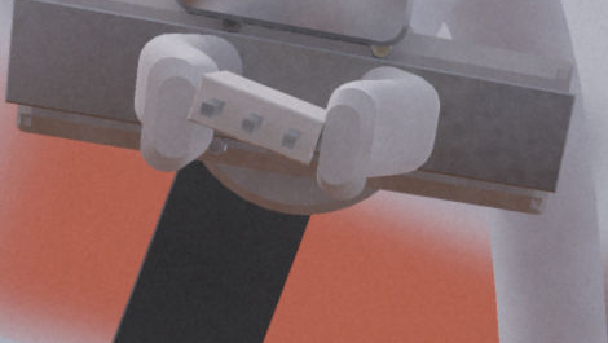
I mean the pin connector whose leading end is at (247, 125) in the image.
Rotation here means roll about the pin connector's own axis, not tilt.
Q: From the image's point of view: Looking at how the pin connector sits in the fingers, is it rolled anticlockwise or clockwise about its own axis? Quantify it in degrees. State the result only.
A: Clockwise, 11.8°
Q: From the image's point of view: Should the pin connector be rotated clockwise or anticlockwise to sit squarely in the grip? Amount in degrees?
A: Anticlockwise, 11.8°
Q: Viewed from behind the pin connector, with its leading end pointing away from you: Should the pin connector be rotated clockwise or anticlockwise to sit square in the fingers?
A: Clockwise
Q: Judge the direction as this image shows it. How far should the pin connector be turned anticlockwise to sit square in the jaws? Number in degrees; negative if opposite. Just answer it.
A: 11.8
